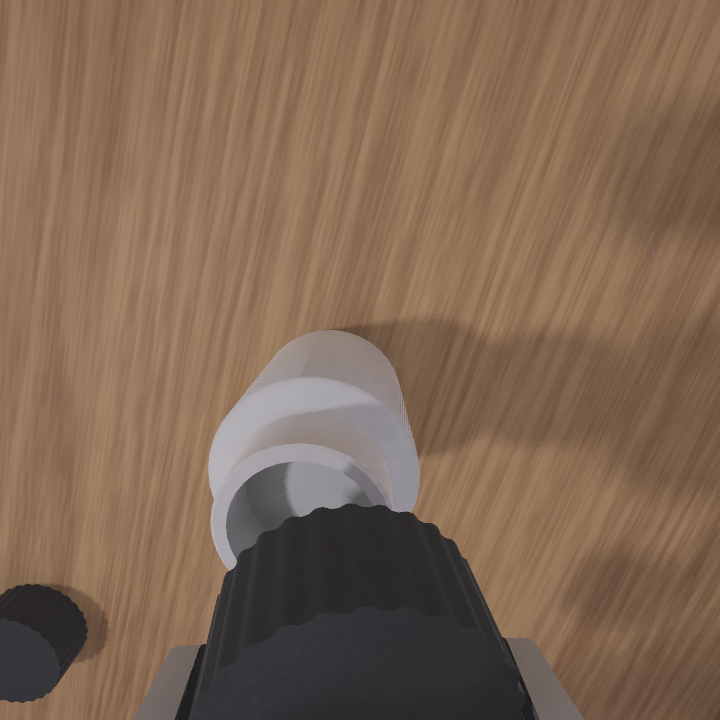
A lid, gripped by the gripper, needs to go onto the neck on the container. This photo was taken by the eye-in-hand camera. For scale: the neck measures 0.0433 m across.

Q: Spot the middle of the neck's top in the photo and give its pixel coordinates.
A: [302, 531]

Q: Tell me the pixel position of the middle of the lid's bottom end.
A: [348, 613]

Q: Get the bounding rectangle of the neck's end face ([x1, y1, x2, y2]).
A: [213, 448, 391, 605]

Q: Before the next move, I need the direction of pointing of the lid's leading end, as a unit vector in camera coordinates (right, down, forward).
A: [-0.09, -0.32, 0.94]

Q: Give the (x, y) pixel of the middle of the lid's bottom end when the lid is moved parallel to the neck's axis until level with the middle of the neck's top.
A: [351, 543]

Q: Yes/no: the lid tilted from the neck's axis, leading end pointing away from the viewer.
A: no

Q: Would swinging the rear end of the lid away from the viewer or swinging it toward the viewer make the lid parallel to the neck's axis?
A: toward

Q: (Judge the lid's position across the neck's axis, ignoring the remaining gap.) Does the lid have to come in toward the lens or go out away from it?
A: in

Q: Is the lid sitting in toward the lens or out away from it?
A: out

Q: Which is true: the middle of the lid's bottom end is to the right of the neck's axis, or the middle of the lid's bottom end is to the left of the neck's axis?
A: right

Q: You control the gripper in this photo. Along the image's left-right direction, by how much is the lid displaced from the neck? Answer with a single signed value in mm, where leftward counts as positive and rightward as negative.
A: -11.7 mm

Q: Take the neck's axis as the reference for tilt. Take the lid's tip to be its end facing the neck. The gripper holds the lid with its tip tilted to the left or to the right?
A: The tip is tilted to the left.

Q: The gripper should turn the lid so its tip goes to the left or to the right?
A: So the tip goes to the right.

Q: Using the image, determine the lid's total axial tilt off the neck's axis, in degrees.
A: 8
